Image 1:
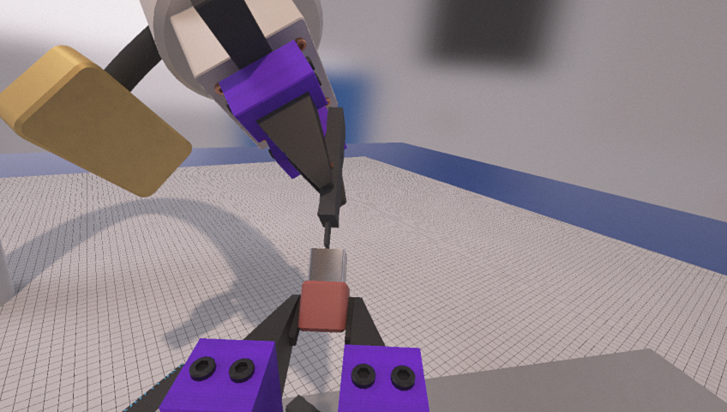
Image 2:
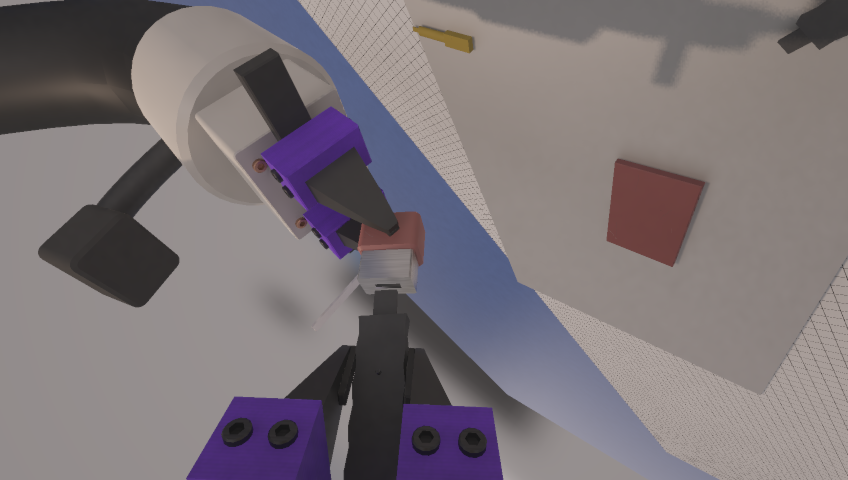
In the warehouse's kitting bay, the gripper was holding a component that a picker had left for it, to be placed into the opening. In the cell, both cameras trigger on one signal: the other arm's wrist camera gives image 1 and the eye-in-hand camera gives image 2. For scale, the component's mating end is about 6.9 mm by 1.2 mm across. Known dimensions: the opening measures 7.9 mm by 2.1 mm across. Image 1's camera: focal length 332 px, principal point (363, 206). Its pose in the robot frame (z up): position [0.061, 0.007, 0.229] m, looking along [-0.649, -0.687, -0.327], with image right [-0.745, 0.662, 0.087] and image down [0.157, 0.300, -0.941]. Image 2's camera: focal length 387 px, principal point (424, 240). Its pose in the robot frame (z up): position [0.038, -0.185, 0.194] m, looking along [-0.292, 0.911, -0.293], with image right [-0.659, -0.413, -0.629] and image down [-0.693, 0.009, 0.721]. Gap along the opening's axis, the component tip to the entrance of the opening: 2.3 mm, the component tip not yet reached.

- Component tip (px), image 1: (326, 246)
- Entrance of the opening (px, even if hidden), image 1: (330, 253)
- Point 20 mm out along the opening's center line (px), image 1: (334, 196)
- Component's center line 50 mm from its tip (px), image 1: (337, 121)
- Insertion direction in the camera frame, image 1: [-0.04, 0.95, -0.31]
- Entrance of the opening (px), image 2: (387, 286)
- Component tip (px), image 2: (386, 290)
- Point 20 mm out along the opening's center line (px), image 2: (379, 350)
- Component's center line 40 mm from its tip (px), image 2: (377, 438)
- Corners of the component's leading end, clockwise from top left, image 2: (374, 290), (397, 289), (397, 290), (375, 292)
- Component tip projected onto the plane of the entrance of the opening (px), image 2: (387, 284)
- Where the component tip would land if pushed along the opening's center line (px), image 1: (326, 253)
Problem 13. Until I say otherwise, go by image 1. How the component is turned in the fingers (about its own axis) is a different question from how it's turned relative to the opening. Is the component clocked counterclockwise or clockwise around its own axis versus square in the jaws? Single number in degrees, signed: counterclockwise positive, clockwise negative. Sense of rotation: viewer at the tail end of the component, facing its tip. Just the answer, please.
8
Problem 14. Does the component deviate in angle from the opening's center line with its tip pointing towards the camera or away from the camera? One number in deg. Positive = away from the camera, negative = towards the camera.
-3
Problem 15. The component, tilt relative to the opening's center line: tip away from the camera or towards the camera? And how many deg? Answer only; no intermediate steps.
Towards, 3°
